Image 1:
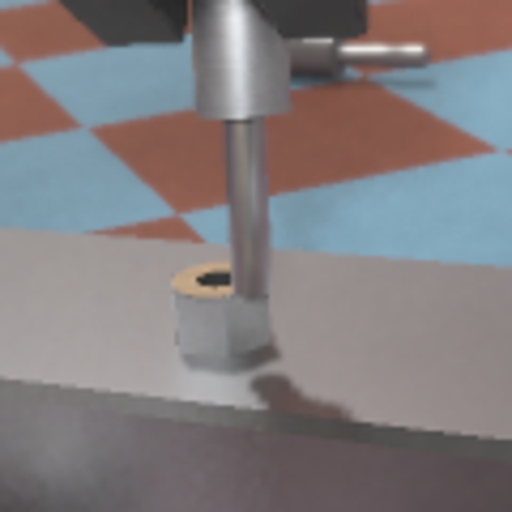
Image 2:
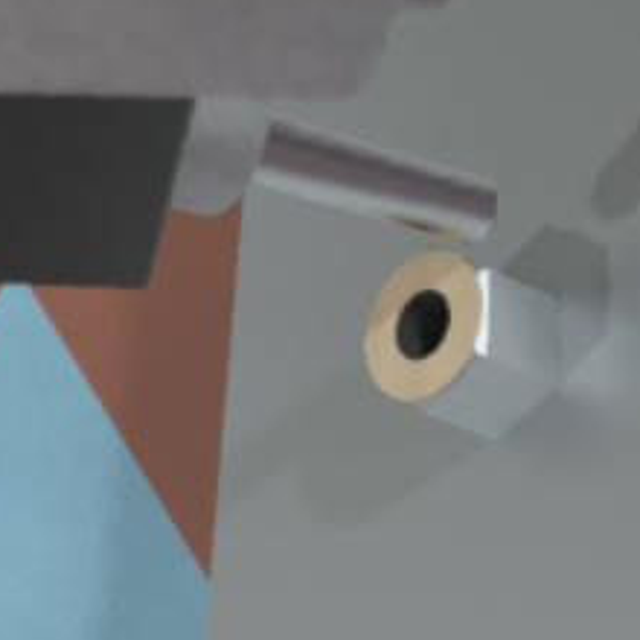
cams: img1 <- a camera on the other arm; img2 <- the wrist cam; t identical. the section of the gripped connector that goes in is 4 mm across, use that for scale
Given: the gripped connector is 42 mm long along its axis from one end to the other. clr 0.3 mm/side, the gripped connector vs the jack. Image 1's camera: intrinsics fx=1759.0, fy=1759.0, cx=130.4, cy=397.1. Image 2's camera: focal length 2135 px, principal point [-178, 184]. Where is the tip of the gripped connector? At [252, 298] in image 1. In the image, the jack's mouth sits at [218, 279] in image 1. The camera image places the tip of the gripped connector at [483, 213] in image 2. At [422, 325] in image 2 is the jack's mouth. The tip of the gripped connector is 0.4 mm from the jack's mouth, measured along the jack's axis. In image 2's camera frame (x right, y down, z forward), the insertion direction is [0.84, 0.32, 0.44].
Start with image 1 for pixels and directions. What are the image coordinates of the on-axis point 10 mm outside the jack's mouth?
[210, 184]
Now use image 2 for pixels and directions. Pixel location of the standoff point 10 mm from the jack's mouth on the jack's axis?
[299, 275]
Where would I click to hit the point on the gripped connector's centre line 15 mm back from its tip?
[269, 151]
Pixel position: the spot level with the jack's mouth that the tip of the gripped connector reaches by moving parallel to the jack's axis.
[488, 215]
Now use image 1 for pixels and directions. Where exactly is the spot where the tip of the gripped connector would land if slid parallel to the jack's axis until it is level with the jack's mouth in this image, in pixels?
[253, 301]
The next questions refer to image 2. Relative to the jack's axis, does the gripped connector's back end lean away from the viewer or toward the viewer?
away
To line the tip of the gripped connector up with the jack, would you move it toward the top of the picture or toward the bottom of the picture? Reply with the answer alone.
down
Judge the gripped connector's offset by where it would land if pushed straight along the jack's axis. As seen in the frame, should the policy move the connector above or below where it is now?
Below
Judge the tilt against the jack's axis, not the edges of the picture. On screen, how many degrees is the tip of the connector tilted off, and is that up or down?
6°, up
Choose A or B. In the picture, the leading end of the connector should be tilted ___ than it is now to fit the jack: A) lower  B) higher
A
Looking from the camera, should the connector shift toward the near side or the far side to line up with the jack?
Far side
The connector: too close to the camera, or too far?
Too close
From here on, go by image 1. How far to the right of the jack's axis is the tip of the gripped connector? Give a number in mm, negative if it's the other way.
3
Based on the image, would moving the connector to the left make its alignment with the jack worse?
No
